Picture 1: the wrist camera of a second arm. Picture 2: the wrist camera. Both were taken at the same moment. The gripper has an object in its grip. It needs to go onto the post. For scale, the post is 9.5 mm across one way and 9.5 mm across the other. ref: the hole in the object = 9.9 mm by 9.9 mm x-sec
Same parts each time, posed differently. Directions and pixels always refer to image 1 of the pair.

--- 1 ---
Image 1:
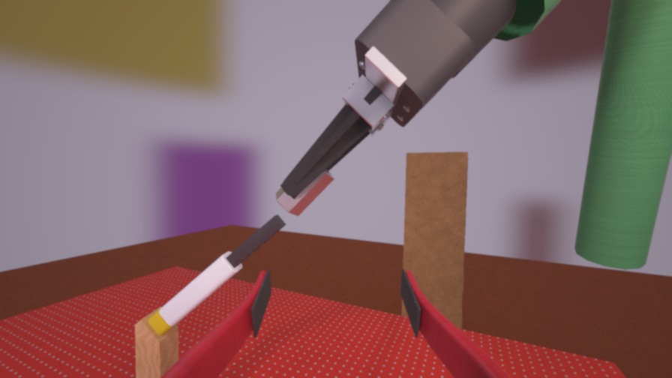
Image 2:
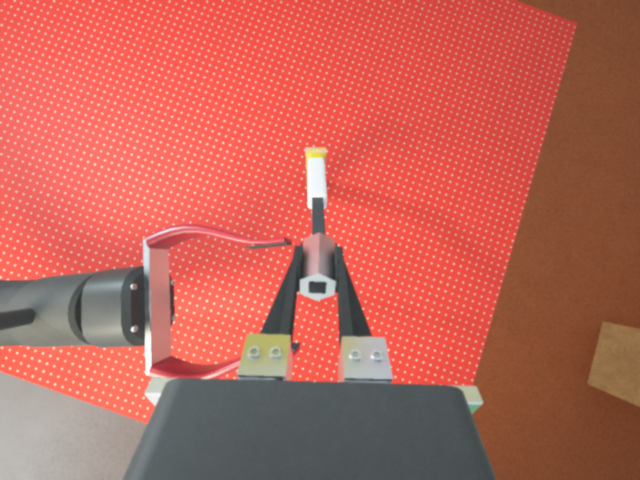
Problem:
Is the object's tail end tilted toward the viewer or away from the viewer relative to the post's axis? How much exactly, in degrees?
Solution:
toward, 2°

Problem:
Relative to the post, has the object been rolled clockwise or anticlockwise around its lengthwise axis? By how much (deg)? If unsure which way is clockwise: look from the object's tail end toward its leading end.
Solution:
clockwise, 2°

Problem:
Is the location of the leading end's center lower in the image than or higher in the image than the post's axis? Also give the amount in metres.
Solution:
higher, 0.005 m

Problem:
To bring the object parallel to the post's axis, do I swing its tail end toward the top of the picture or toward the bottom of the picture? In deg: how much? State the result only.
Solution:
down, 5°

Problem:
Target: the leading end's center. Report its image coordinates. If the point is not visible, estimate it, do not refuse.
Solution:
(286, 205)

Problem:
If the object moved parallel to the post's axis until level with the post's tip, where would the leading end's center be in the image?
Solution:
(275, 214)

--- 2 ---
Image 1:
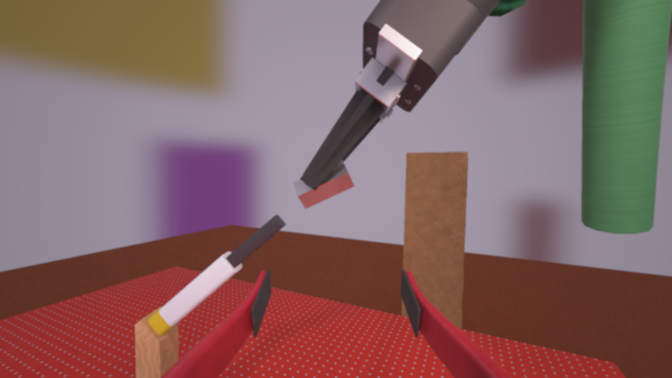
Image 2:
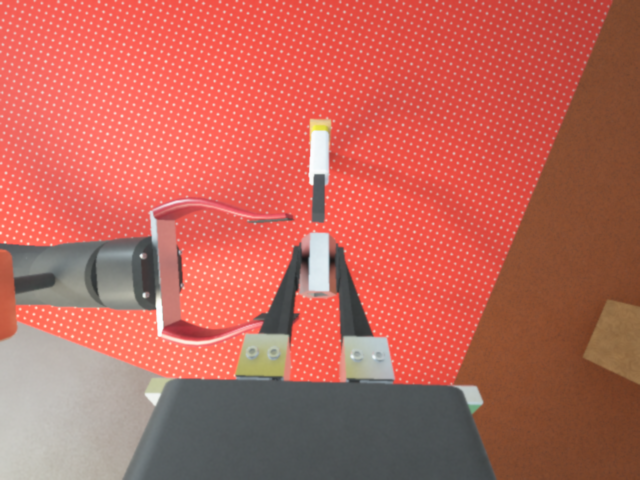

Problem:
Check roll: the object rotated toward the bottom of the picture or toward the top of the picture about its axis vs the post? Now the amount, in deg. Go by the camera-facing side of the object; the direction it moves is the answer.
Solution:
down, 28°

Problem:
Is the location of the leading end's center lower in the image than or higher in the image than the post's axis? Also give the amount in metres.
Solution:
higher, 0.004 m

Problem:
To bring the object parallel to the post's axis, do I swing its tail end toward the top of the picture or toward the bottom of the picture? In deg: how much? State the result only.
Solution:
up, 15°

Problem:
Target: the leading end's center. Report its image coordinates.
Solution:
(301, 195)

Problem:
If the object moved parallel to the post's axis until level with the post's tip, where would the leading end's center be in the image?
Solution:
(277, 216)
